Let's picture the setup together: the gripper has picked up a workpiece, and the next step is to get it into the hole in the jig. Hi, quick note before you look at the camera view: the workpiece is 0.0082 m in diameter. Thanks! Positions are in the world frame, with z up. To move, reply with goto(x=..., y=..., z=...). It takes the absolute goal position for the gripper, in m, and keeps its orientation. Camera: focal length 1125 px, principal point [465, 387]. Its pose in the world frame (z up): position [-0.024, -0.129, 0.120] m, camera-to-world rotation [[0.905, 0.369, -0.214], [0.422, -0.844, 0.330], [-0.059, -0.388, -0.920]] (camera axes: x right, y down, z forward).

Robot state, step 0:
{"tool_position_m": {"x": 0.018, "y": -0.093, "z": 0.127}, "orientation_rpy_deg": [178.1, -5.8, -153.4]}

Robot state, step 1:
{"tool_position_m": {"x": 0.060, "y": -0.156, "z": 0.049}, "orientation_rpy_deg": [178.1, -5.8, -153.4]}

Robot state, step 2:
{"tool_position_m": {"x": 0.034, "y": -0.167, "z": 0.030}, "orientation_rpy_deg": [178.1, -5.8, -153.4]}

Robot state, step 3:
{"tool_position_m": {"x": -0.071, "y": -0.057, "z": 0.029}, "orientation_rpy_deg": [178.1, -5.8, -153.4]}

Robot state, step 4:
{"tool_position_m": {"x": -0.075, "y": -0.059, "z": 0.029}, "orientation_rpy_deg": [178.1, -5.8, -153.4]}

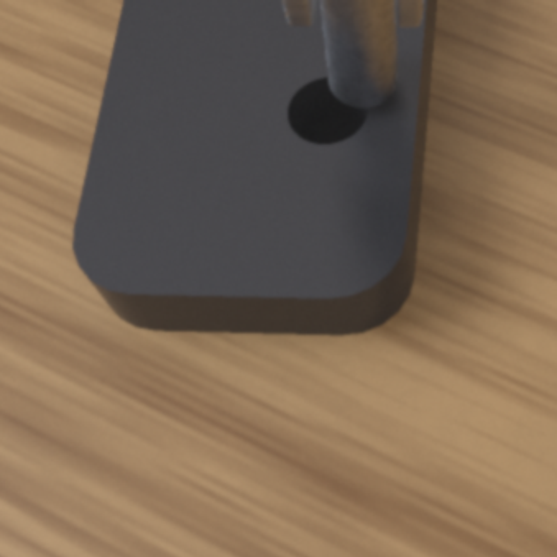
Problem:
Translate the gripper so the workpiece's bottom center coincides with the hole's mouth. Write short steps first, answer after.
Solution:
Now at {"x": -0.075, "y": -0.059, "z": 0.029}
Move by {"x": -0.003, "y": -0.005, "z": -0.002}
x: -0.075 - 0.003 = -0.078
y: -0.059 - 0.005 = -0.064
z: 0.029 - 0.002 = 0.027
Answer: goto(x=-0.078, y=-0.064, z=0.027)
